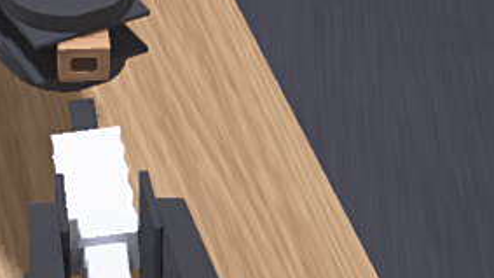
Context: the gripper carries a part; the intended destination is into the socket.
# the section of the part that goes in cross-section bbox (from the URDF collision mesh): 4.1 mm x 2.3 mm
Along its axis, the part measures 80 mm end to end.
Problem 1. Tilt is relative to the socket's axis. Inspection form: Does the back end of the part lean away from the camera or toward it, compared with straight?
The back end leans 5° toward the camera.
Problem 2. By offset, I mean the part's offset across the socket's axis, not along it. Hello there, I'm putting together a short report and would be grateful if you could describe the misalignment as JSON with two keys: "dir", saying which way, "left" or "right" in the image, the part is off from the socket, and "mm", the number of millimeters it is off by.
{"dir": "left", "mm": 1.1}
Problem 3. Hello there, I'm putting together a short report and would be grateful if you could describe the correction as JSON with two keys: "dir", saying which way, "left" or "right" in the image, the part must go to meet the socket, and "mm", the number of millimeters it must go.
{"dir": "right", "mm": 1.1}
